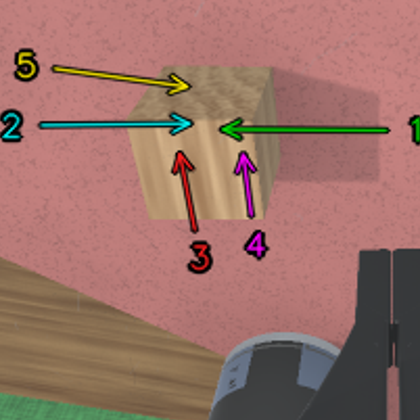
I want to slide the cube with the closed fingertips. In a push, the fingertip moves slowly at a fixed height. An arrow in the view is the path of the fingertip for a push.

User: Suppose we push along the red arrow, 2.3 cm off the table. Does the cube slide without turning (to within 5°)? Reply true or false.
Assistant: false

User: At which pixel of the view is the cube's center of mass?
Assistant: [212, 140]

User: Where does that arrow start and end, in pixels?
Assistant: From [194, 230] to [179, 153]
